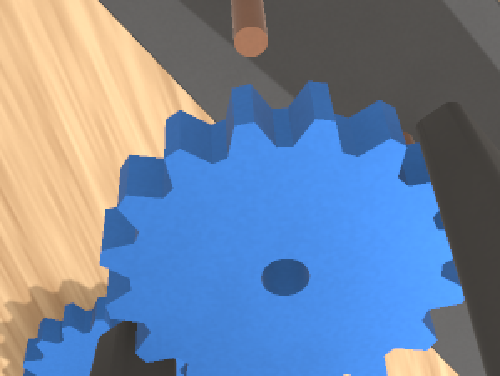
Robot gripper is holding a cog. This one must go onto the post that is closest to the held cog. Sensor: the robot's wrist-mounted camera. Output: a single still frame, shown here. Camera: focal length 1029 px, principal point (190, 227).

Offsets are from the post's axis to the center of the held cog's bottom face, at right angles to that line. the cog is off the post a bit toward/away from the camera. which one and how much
away, 1.0 mm

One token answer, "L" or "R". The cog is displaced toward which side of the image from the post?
R
